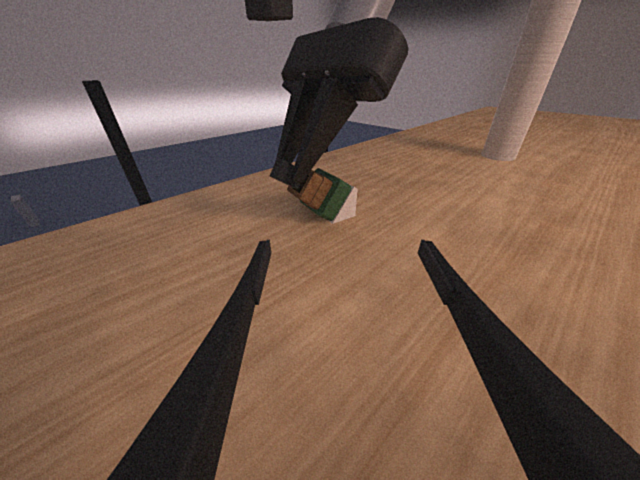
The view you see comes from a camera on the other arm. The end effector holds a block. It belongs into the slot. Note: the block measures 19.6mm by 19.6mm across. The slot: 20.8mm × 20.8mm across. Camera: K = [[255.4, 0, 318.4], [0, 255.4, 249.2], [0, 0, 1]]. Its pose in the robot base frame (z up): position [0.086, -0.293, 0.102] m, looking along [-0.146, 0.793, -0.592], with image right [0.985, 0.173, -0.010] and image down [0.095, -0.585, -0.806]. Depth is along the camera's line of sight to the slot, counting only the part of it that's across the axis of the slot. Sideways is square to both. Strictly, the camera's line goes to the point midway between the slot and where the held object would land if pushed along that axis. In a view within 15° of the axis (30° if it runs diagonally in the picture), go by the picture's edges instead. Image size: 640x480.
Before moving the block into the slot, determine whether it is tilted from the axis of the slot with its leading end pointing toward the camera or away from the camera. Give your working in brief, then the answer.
If it were straight, the block would be seen about 56° from end-on
It's seen about 63° from end-on
Its tail end leans 63 - 56 = 7° away from the camera, so its leading end points toward the camera
So: toward
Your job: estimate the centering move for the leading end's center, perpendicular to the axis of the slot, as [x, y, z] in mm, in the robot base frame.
[-0.6, -0.4, -0.9]
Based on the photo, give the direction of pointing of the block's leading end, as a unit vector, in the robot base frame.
[0.68, 0.47, -0.57]
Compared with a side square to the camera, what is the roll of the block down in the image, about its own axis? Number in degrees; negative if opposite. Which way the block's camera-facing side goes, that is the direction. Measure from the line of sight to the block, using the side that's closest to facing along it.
-5
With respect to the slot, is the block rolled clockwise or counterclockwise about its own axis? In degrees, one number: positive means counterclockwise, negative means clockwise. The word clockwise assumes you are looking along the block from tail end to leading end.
+7
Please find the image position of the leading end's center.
(297, 179)
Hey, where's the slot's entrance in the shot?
(299, 181)
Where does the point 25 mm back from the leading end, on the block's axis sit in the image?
(277, 168)
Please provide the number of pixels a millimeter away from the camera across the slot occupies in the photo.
0.5
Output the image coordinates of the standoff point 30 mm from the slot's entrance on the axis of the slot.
(277, 169)
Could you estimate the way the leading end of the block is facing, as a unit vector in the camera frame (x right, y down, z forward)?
[0.75, 0.25, 0.61]
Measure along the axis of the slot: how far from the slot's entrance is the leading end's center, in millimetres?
3.8 mm
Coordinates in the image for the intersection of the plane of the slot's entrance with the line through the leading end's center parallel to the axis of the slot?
(300, 180)
